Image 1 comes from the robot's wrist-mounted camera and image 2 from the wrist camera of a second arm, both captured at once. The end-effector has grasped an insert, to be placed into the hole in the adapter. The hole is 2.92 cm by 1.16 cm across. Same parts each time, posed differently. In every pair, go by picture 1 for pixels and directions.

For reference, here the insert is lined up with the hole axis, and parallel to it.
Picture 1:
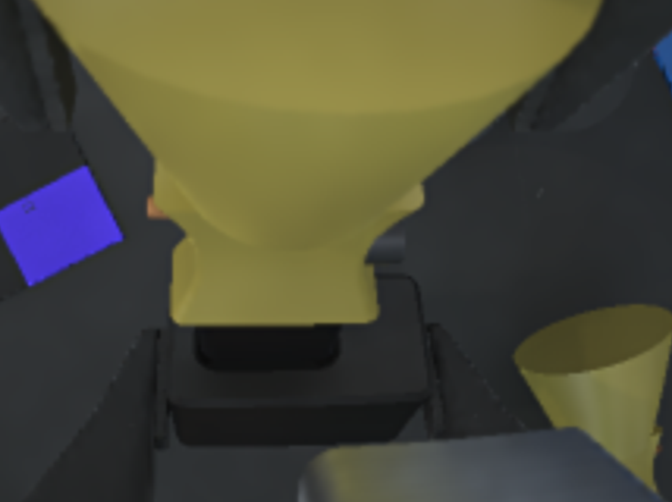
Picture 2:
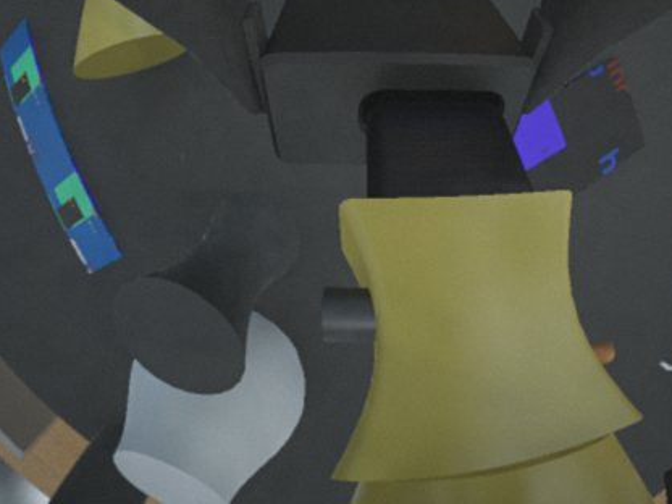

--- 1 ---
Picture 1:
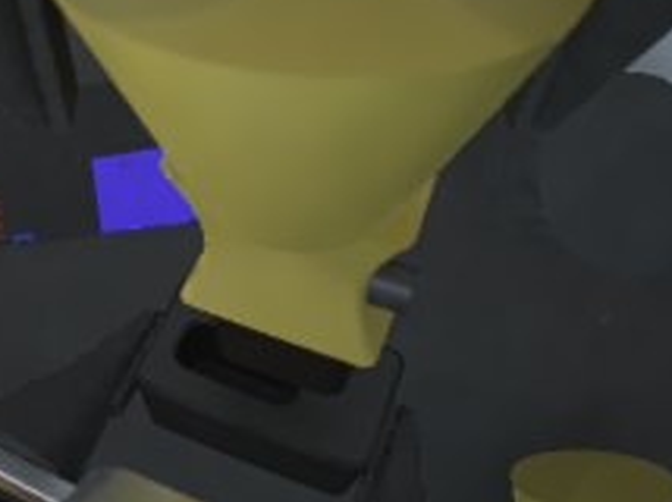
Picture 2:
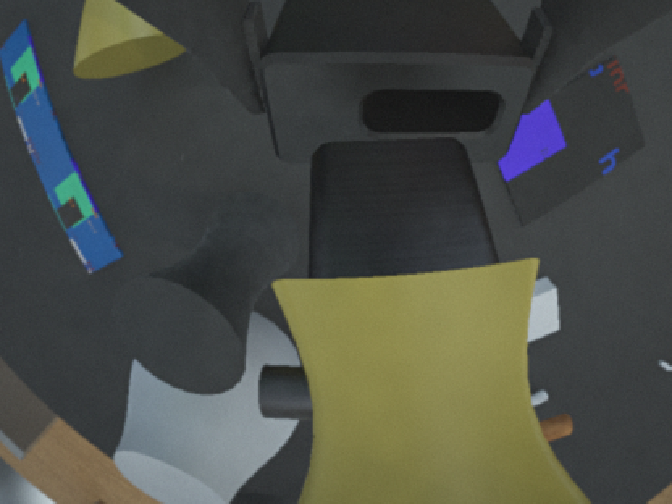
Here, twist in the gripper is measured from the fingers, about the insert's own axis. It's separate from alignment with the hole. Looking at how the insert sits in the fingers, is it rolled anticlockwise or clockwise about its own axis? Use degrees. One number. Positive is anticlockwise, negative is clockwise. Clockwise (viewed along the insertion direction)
-24
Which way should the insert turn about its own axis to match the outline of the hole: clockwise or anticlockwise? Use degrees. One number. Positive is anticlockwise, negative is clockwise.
0
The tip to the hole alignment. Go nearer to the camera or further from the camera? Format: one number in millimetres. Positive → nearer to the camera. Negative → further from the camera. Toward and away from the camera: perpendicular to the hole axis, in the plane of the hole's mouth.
-2.9
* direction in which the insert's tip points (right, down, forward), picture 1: [0.03, 0.66, 0.75]
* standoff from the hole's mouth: 11.7 mm
